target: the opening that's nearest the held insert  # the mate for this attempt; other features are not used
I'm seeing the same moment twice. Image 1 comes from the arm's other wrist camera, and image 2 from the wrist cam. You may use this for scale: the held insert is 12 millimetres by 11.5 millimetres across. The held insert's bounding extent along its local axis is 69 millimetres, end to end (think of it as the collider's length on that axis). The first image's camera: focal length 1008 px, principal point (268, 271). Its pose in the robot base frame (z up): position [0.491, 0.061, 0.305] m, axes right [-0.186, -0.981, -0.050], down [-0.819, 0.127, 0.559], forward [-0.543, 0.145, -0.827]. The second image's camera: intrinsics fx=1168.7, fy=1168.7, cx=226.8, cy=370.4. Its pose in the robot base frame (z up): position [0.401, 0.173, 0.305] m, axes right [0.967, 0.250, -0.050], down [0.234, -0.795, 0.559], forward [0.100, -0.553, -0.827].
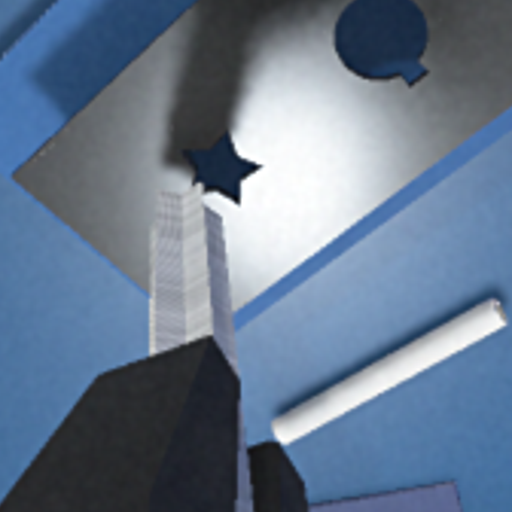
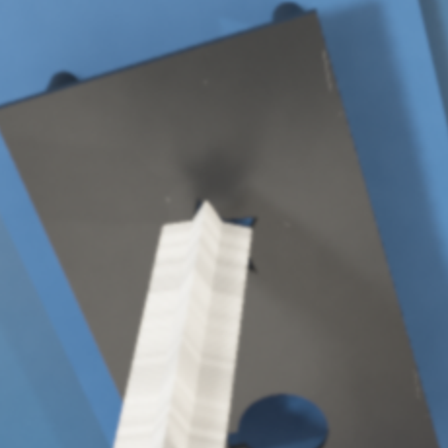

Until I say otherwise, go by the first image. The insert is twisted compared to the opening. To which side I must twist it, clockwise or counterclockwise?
Counterclockwise

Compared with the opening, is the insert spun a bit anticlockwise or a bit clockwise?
clockwise

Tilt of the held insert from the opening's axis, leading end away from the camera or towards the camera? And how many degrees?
3.1° away

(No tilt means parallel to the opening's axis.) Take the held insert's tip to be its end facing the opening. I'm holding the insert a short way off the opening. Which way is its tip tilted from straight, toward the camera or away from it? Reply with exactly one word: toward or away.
away

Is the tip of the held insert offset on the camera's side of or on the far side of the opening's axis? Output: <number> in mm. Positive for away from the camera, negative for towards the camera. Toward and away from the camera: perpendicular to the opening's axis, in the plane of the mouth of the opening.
3.8

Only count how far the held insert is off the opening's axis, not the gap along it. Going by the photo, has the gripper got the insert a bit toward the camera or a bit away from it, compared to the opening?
A bit away from the camera, 3.8 mm.

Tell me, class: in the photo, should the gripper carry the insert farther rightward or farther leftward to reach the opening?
It should carry it farther rightward.

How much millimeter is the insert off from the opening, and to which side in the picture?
4.5 mm to the left

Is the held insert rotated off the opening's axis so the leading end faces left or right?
left

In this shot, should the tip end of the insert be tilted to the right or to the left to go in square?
It should be tilted to the right.
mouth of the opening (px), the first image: (220, 170)
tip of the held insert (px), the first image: (184, 212)
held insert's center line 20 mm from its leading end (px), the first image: (187, 277)
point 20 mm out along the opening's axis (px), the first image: (209, 231)
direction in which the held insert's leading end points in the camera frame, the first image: [-0.09, -0.54, 0.84]
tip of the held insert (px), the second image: (207, 239)
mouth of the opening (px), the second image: (214, 244)
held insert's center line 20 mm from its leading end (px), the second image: (191, 332)
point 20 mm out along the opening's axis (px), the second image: (205, 315)
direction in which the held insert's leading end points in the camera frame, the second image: [0.09, -0.67, 0.74]
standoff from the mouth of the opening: 9.6 mm
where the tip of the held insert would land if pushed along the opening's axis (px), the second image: (211, 208)
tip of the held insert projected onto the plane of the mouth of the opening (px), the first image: (191, 183)

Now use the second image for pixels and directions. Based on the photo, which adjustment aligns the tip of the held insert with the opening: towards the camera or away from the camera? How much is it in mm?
5.8 mm away
